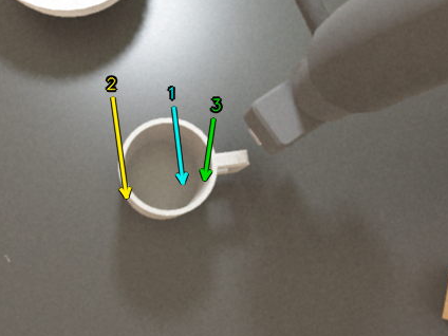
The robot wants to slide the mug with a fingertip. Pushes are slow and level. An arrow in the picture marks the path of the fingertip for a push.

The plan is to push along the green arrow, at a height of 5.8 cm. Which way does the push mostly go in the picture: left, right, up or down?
down

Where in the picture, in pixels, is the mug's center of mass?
[171, 172]

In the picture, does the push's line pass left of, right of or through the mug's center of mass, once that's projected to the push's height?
Right of it

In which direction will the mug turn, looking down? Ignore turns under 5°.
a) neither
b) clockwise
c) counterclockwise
b
